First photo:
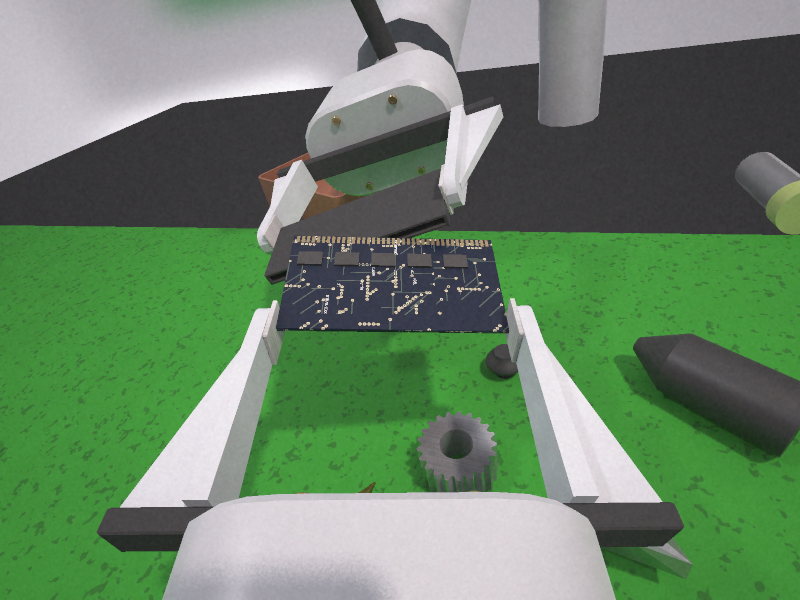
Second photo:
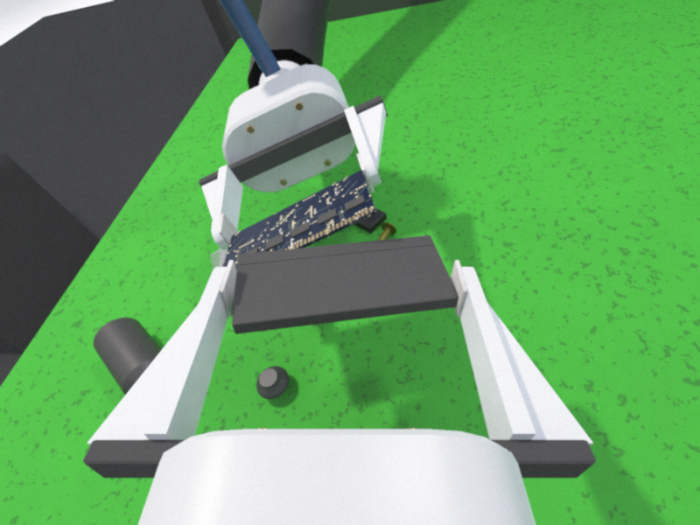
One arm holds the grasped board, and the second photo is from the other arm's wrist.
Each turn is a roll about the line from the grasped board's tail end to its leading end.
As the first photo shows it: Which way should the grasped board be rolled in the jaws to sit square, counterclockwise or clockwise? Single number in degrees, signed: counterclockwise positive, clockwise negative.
3
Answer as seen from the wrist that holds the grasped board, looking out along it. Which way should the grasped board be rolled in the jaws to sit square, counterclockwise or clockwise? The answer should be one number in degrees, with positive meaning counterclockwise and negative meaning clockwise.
3
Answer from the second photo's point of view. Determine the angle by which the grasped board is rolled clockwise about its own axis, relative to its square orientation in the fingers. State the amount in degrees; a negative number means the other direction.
-3
